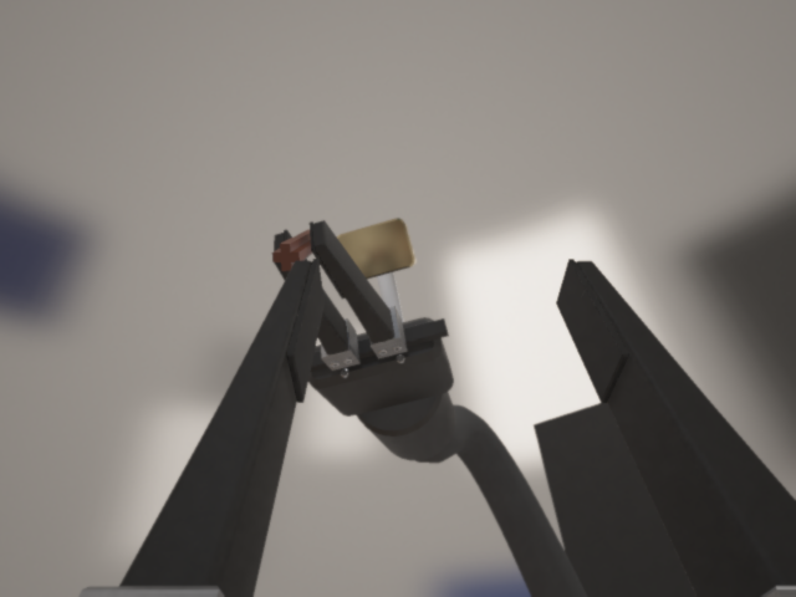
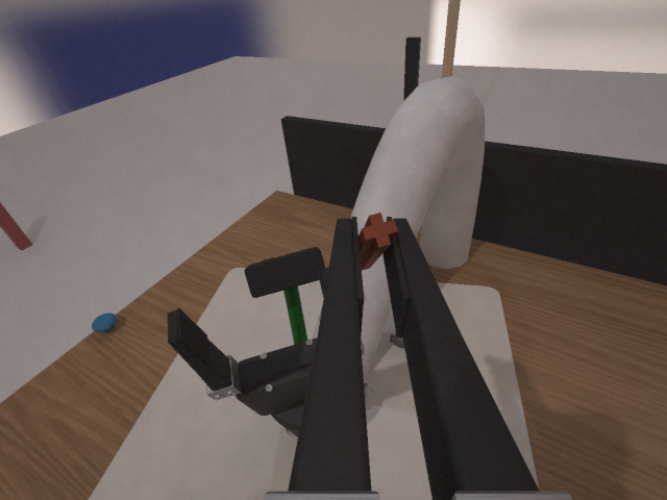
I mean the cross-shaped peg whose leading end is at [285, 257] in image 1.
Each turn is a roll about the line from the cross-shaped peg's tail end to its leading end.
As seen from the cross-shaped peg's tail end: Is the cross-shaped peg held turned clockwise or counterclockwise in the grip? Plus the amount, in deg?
Counterclockwise, 15.7°

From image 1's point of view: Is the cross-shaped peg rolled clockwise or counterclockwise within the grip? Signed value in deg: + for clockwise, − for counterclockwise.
15.7
